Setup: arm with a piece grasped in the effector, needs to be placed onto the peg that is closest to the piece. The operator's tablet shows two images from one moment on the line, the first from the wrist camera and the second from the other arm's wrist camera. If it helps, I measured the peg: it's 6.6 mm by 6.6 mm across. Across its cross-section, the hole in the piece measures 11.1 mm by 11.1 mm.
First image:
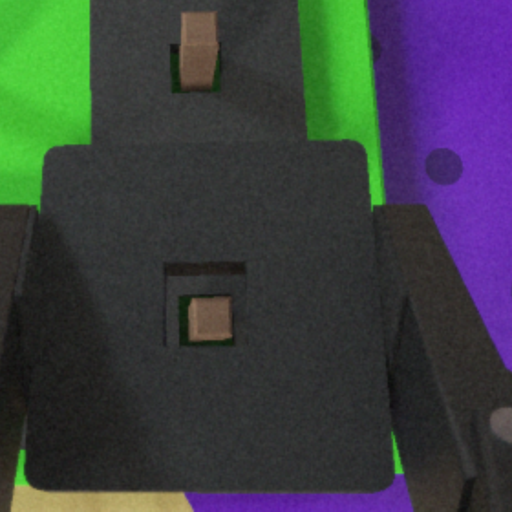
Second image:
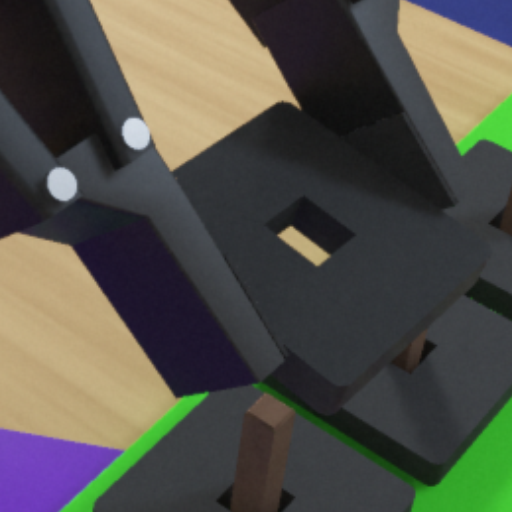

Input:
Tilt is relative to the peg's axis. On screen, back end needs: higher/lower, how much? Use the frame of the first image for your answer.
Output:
Lower, 9.2°

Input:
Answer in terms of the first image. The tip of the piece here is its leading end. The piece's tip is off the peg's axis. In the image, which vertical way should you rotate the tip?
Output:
Up

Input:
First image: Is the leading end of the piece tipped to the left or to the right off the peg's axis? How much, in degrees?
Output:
3.8 deg right

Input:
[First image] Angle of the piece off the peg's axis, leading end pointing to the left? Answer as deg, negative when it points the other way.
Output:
-3.8

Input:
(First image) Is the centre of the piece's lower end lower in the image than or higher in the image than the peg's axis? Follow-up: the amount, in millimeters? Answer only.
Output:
1.2 mm lower

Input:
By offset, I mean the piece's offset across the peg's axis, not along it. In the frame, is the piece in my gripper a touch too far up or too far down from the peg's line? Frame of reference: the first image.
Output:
down

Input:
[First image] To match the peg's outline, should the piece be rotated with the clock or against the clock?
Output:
against

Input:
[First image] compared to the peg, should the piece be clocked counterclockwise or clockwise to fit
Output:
counterclockwise

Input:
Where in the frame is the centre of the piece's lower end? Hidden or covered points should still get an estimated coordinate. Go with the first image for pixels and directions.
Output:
[206, 315]

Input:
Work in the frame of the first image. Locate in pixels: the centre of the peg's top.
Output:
[212, 317]

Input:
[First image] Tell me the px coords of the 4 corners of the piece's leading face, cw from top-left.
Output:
[52, 163], [359, 157], [388, 493], [33, 492]

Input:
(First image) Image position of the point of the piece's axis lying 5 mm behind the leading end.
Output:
[205, 307]

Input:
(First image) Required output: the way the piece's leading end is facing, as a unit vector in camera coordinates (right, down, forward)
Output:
[0.07, 0.42, 0.90]

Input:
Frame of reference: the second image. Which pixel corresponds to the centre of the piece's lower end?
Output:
[297, 260]

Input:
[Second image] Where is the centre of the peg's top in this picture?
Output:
[270, 410]

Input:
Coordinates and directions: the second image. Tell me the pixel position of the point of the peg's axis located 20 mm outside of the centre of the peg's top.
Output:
[283, 334]

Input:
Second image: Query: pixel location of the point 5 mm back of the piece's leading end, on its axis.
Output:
[305, 239]

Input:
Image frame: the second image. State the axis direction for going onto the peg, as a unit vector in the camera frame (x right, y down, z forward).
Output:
[-0.03, 0.75, 0.66]

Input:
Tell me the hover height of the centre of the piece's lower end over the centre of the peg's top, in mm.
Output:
34.8

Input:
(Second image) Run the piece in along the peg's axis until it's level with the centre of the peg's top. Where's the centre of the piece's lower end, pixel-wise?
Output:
[273, 399]

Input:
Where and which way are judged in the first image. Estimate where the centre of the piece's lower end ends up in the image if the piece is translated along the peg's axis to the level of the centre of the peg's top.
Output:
[198, 323]
